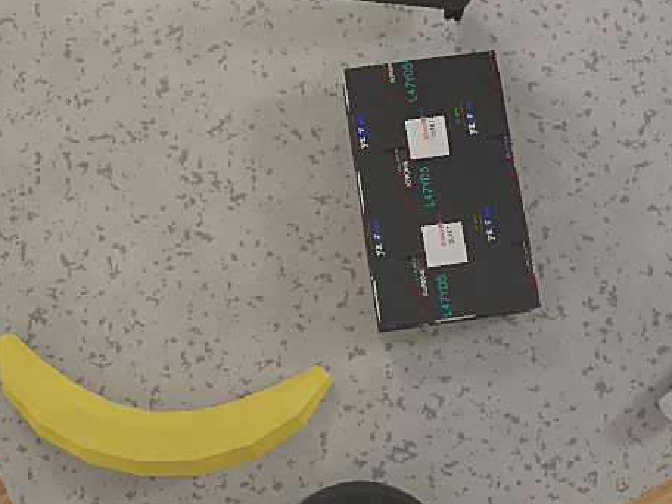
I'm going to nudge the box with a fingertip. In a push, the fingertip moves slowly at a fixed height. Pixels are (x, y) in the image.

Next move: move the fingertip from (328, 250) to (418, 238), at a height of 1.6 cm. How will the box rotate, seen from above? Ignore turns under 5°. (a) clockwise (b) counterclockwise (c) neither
b

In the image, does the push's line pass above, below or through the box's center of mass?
Below it

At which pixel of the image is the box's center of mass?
(436, 191)

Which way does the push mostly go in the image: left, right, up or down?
right
